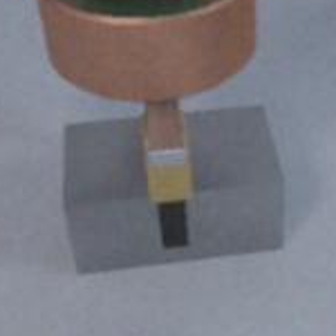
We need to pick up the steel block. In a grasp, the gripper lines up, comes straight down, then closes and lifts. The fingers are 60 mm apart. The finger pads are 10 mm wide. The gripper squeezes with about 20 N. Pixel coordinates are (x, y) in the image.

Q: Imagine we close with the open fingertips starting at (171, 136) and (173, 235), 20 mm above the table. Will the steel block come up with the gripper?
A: Yes
